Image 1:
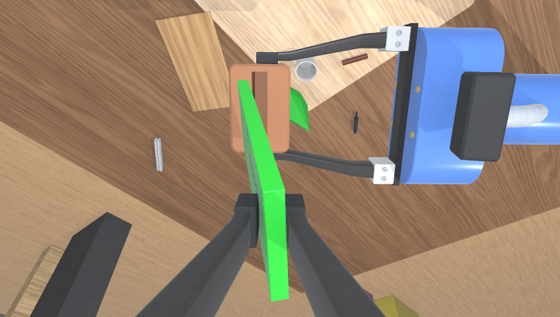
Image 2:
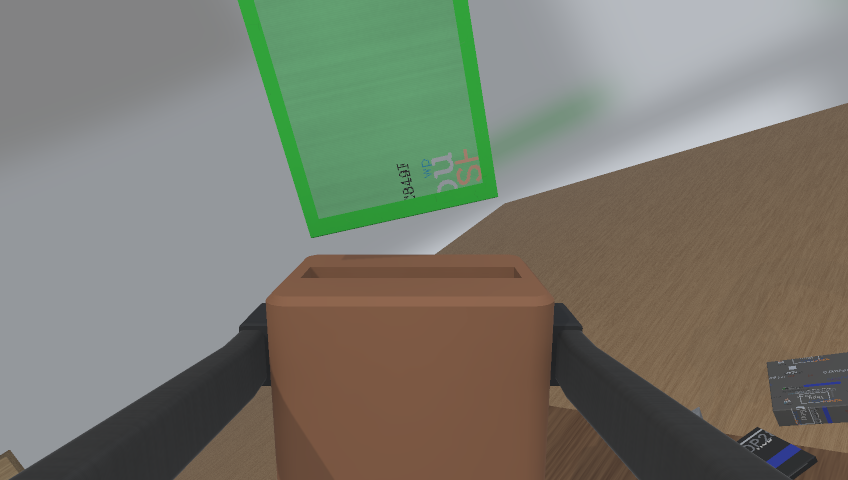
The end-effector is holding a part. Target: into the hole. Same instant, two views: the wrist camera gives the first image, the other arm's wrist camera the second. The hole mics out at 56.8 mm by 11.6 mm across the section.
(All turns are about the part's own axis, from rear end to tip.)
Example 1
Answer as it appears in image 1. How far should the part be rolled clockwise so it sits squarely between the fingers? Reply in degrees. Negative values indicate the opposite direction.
+3
